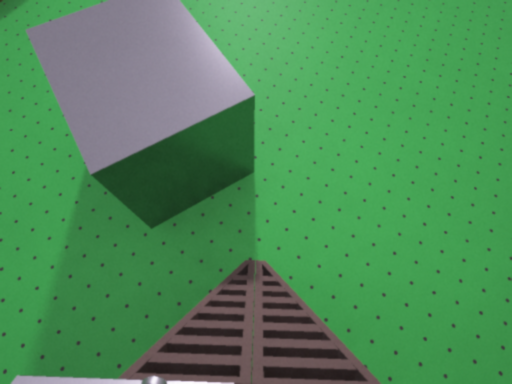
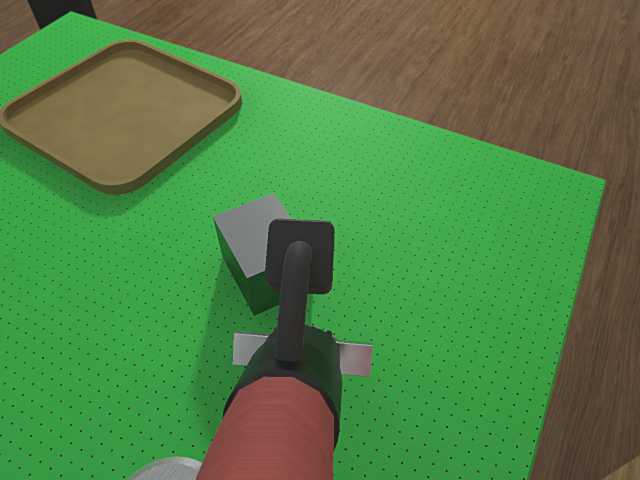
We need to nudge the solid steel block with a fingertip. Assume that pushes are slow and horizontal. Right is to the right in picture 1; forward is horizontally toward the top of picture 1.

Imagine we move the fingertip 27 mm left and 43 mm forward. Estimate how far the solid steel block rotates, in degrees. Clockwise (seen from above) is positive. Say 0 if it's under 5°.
0

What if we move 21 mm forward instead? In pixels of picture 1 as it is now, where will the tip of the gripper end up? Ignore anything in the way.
[255, 214]
